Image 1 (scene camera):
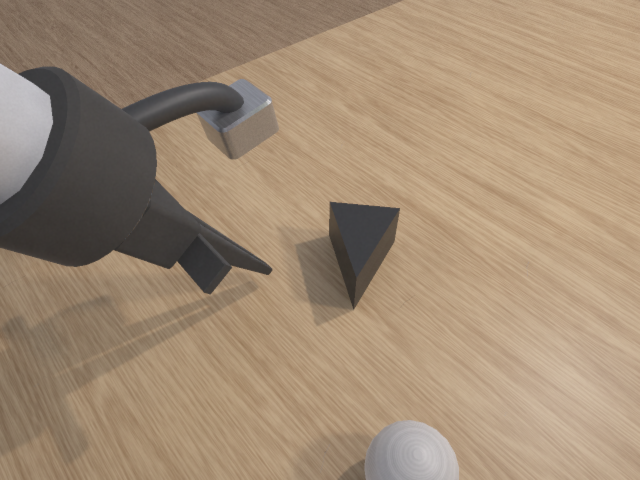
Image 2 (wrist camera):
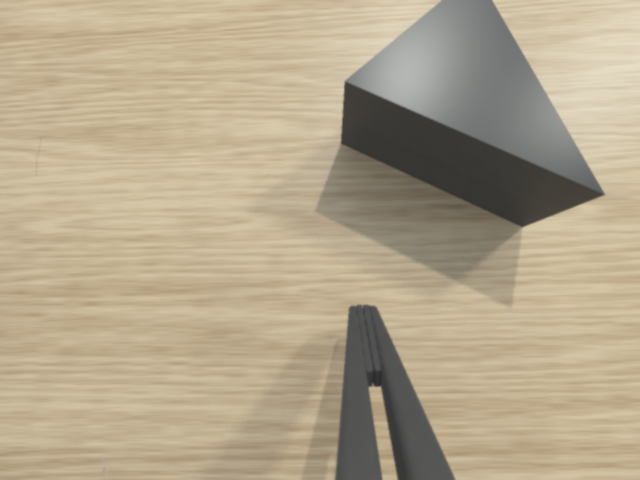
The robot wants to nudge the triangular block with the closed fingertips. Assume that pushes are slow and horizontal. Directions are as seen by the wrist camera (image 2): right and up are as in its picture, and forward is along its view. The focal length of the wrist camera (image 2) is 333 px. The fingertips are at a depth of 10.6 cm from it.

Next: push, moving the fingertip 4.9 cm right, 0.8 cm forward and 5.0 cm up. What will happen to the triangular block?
It slides, and turns counterclockwise by about 20° (seen from above).

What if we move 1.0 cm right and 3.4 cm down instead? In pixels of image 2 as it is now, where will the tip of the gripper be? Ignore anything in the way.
(395, 419)

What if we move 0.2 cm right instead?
(368, 311)

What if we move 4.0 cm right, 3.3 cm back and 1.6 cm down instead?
(563, 417)

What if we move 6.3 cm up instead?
(362, 114)

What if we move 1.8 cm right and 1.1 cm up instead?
(419, 278)
